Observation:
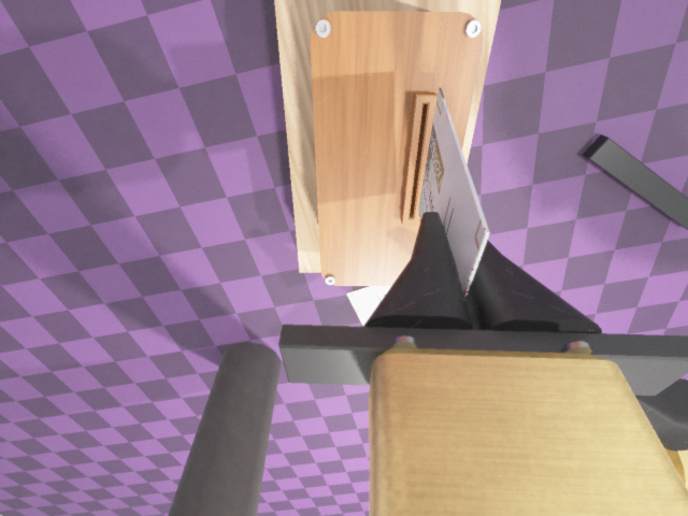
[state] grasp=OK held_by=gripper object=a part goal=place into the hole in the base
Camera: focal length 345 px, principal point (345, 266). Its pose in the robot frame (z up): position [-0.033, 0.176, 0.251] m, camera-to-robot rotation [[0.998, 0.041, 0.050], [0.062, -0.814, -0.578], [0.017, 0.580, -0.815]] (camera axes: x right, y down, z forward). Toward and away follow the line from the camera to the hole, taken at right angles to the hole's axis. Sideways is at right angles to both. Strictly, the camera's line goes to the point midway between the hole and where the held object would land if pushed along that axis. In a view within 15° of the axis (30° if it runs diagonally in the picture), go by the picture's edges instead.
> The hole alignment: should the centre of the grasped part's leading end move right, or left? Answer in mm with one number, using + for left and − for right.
6.4
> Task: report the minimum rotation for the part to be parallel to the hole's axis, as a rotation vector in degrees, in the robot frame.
[-10, 5, 0]
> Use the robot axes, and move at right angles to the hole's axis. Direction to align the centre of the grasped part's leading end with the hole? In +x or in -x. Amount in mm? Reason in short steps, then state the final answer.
Move right ≈ -6.4 mm, along [0.77, 0.64, 0.00]
Move away from the camera ≈ 7.3 mm, along [0.64, -0.77, 0.00]
x: -6.4 × 0.77 + 7.3 × 0.64 = -0.3 mm
Answer: -x, 0.3 mm
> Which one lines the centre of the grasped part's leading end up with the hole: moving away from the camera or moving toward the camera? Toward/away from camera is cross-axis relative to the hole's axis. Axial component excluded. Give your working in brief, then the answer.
Tip at (428, 154), hole at (417, 166)
Gap along the axis ≈ 12.9 mm
Pushed straight in, it lands at (422, 146)
Its miss has a component of 14.7 px toward the camera
Scale that way ≈ 2.0 px/mm
Offset = 14.7 / 2.0 = 7.4 mm
Answer: away
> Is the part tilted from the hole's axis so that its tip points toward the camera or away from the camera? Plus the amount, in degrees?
toward, 4°
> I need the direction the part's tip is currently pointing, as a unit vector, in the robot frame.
[0.09, 0.17, -0.98]
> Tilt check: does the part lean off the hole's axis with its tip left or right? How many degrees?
right, 10°
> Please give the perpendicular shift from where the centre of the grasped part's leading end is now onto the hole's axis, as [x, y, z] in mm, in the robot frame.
[-0.3, -9.8, 0.0]
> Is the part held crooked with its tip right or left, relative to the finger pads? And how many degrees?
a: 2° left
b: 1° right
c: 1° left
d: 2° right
d
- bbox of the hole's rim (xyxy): [409, 104, 428, 217]
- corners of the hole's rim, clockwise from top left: (423, 104), (428, 104), (413, 217), (409, 217)
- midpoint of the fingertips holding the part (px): (440, 220)
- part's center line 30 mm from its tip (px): (435, 193)
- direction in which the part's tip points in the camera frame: [0.08, -0.70, 0.71]
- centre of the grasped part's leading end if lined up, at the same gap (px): (423, 176)
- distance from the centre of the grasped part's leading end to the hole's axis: 9.8 mm
